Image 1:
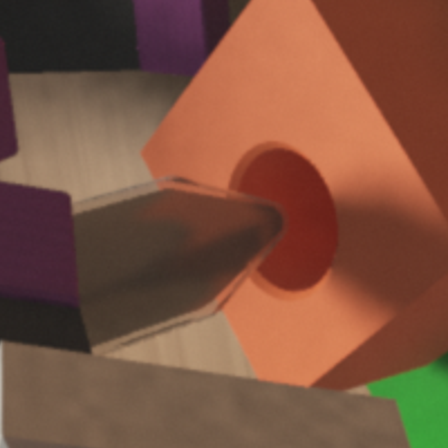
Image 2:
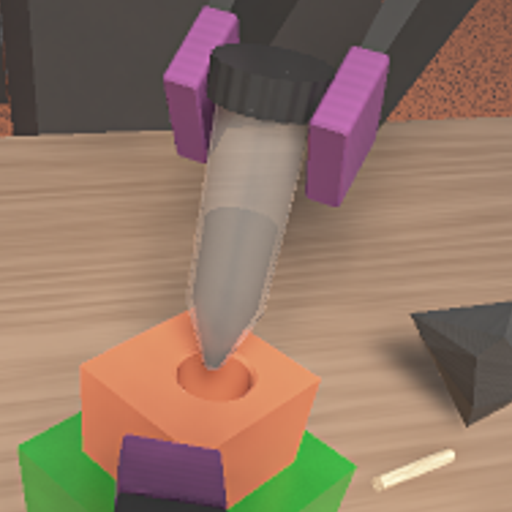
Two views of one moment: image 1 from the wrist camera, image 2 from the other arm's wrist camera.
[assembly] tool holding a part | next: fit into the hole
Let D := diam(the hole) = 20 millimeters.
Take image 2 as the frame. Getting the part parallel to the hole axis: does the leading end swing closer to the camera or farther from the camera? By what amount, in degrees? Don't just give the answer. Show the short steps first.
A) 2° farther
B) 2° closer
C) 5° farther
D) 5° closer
If it were straight, the part would be seen about 53° from end-on
It's seen about 58° from end-on
Its tail end leans 58 - 53 = 5° farther from the camera, so its leading end points closer to the camera
Answer: C
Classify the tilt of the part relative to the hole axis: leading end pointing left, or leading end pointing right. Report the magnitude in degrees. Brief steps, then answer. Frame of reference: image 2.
Leading end at (212, 365)
50 mm back along its center line: (256, 149)
If it were straight, that would be at (246, 156)
The difference has a component of 8.9 px right
At about 5.04 px/mm, that's 8.9 / 5.04 = 1.8 mm
Its tail end leans asin(1.8 / 50) = 2° that way, so its leading end points left
Answer: left, 2°
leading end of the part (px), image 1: (276, 219)
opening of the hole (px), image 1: (278, 221)
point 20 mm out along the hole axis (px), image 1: (161, 247)
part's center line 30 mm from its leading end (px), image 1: (105, 273)
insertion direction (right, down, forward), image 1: [0.86, -0.19, 0.47]
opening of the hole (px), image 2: (215, 373)
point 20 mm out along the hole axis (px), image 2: (226, 303)
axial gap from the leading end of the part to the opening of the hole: 1.5 mm
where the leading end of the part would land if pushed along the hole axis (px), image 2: (211, 370)
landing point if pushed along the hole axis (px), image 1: (284, 217)
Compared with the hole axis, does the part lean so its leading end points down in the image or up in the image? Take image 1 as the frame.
up
